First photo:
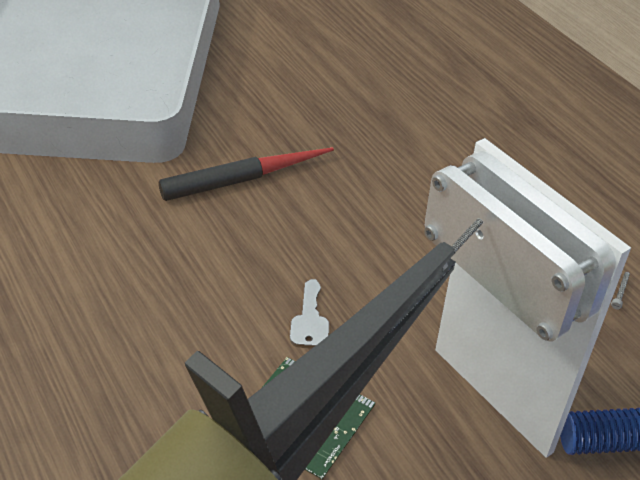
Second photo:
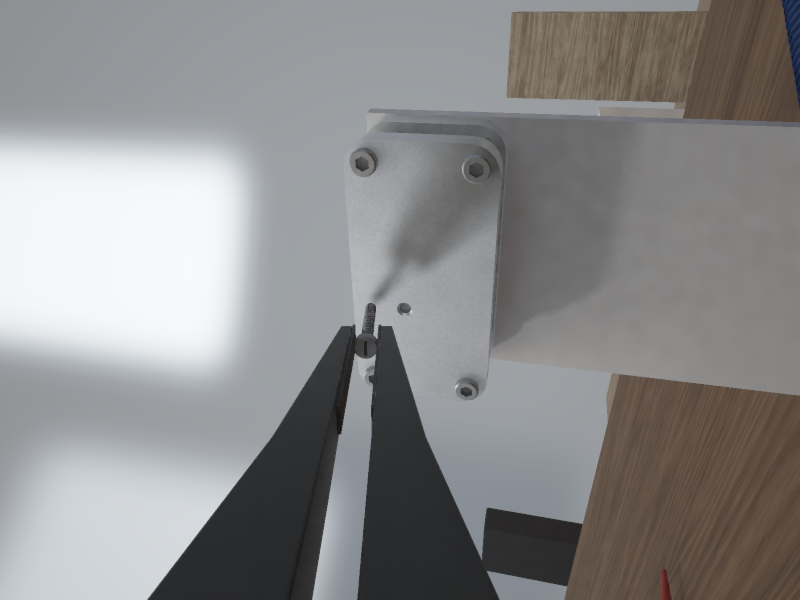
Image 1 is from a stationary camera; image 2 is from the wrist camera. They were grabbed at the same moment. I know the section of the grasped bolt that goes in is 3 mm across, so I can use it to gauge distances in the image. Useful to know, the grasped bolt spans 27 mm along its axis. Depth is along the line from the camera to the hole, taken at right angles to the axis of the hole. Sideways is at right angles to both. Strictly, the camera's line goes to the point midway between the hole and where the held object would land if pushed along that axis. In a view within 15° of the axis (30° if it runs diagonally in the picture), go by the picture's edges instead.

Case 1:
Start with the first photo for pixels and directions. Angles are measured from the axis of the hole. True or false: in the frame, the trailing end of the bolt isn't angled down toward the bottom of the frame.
False
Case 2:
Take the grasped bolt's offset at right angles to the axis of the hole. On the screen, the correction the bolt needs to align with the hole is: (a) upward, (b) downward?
(b) downward
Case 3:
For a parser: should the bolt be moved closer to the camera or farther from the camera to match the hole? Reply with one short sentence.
It should be moved farther from the camera.
